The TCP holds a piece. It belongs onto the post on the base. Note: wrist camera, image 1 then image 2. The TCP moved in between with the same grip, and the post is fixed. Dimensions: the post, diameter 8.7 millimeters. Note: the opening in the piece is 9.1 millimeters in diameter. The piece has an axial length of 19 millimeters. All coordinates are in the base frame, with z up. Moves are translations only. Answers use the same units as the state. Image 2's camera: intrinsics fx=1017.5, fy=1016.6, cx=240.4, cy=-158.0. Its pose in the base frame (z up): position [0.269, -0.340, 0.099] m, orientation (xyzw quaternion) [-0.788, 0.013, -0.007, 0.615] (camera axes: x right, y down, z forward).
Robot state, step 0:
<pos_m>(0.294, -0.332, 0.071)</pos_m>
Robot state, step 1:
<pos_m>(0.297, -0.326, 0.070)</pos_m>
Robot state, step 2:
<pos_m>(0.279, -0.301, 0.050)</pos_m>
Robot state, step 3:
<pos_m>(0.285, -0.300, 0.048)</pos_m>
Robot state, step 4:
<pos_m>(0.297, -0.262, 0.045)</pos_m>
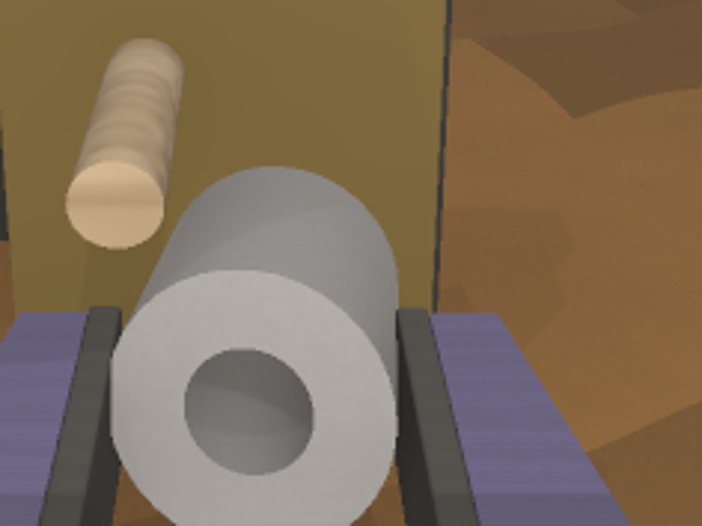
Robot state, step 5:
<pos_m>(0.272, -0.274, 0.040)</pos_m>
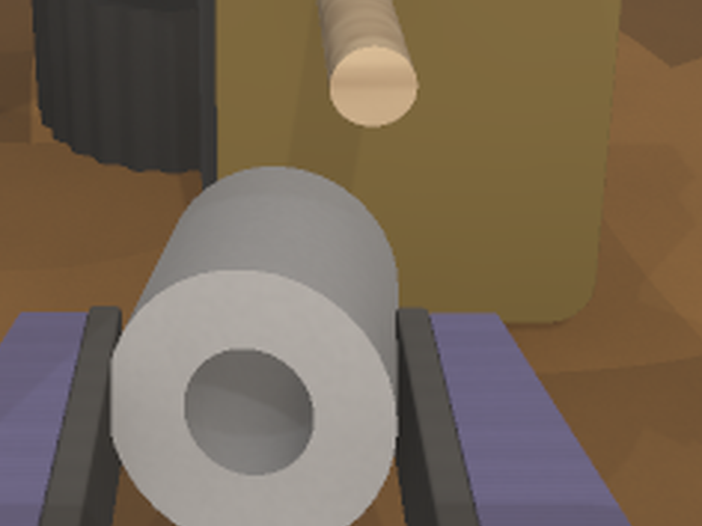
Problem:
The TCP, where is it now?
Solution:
(0.272, -0.274, 0.040)
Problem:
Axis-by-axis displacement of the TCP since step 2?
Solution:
(-0.007, 0.027, -0.010)
